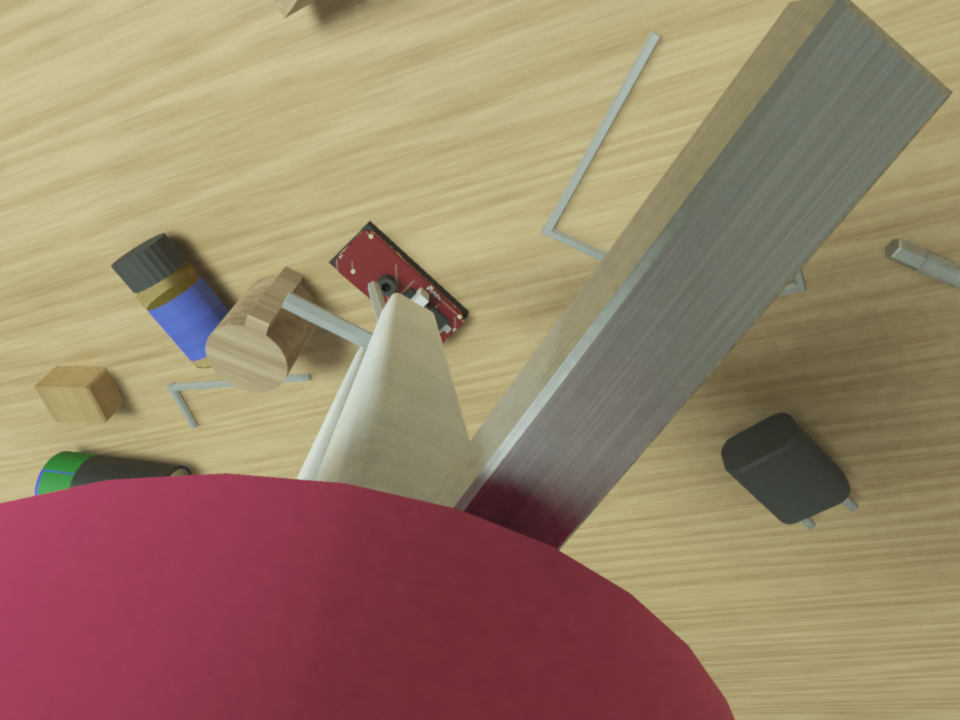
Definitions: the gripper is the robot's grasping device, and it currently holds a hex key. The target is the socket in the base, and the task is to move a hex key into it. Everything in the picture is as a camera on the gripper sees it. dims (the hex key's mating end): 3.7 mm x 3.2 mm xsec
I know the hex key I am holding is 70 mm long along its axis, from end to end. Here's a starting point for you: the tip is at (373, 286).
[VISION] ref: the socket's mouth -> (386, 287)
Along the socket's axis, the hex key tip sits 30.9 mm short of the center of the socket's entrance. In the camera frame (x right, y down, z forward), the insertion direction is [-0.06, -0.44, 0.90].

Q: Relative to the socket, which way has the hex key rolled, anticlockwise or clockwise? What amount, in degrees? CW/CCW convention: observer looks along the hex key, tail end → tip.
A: 13° anticlockwise
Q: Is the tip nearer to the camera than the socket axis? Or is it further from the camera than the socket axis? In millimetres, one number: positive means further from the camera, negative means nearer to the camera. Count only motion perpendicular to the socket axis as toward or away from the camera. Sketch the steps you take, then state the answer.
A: Tip at (373, 286), socket at (386, 287)
Gap along the axis ≈ 30.9 mm
Pushed straight in, it lands at (381, 257)
Its miss has a component of 28.0 px nearer to the camera
Scale that way ≈ 2.68 px/mm
Offset = 28.0 / 2.68 = 10.4 mm
Answer: -10.4
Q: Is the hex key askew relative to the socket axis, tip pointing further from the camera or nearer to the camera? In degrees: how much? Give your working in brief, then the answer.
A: Tip at (373, 286)
30 mm back along its center line: (380, 309)
If it were straight, that would be at (363, 324)
The difference has a component of 17.3 px nearer to the camera
At about 3.49 px/mm, that's 17.3 / 3.49 = 5.0 mm
Its tail end leans asin(5.0 / 30) = 10° that way, so its tip points further from the camera
Answer: 10° further
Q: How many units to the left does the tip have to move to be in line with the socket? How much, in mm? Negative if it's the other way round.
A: -4.1
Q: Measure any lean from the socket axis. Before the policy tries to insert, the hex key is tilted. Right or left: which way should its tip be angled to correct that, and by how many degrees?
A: Right, 7 degrees
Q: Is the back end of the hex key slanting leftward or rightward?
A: It slants rightward.
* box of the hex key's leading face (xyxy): [368, 281, 378, 292]
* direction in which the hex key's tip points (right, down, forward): [-0.22, -0.31, 0.93]
